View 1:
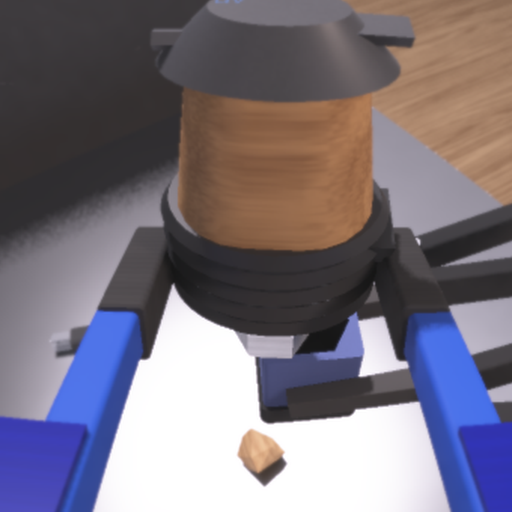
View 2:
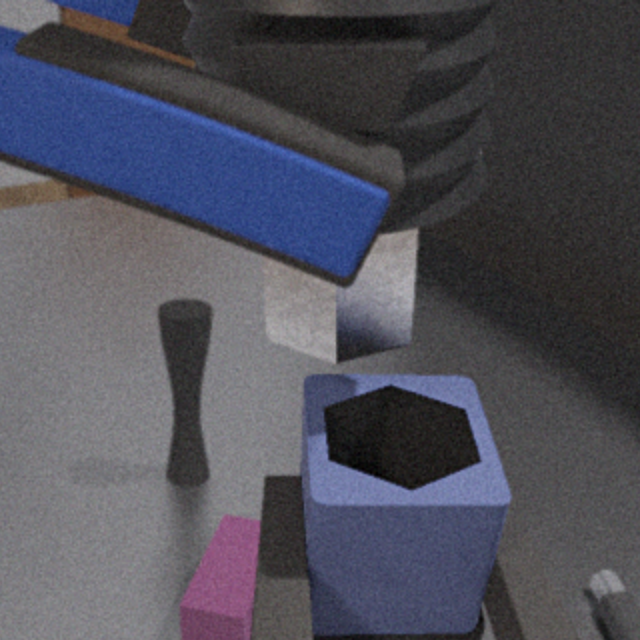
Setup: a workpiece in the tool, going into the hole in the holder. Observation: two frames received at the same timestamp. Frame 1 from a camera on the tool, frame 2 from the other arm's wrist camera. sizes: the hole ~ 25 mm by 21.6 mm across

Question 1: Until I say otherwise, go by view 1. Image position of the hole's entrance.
[309, 323]

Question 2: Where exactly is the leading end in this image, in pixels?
[271, 328]

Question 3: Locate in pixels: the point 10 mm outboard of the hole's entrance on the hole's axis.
[310, 303]

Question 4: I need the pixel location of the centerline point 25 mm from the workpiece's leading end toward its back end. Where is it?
[272, 272]

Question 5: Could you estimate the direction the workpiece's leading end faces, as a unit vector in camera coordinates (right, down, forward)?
[0.00, 0.68, 0.73]

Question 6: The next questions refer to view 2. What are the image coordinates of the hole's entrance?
[400, 433]

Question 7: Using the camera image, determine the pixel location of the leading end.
[340, 322]

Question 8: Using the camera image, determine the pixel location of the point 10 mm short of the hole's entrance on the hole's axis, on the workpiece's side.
[408, 375]

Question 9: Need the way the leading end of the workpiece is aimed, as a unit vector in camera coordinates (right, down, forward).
[0.04, 0.72, 0.70]

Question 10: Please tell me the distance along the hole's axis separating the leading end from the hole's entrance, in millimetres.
11.0

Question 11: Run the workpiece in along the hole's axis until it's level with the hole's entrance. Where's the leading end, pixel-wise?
[336, 384]

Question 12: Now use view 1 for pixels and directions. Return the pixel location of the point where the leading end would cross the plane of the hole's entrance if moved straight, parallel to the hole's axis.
[271, 349]

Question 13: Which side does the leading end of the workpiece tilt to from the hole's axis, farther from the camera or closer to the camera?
farther

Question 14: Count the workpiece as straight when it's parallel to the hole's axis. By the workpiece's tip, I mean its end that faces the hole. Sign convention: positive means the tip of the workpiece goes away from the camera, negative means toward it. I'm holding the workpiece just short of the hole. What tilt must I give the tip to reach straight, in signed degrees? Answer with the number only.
-2

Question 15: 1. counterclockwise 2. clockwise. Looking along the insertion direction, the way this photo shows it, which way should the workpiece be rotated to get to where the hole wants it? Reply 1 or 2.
1

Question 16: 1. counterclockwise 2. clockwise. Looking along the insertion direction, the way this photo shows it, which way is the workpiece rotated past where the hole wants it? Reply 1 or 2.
2

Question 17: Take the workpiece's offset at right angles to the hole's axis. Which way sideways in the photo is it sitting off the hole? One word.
left

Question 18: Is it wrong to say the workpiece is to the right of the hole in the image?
Yes

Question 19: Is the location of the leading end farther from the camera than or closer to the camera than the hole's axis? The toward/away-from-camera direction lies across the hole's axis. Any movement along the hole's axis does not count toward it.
closer

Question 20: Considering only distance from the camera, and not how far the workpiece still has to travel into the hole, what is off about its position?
It is too close to the camera

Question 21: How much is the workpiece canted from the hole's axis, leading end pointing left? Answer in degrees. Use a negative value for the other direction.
1

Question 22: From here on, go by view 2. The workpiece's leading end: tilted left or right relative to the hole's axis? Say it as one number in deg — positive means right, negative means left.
2

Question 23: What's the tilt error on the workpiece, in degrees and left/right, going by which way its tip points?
2° right
